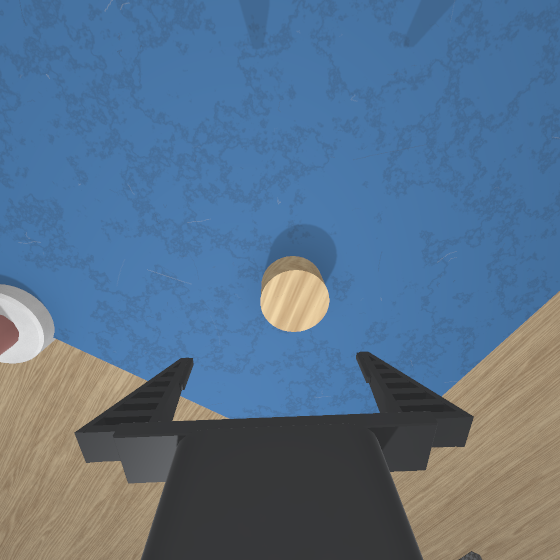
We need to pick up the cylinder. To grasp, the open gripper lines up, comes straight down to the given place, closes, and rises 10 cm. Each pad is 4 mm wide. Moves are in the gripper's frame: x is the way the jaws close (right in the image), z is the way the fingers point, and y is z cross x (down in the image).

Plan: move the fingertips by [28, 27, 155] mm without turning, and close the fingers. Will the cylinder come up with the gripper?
Yes.

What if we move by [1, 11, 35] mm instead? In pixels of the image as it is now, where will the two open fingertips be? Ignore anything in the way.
[210, 340] and [342, 336]

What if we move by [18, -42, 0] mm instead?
[220, 285] and [400, 280]

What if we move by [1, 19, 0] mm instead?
[200, 389] and [355, 383]

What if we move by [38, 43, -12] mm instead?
[270, 437] and [424, 431]
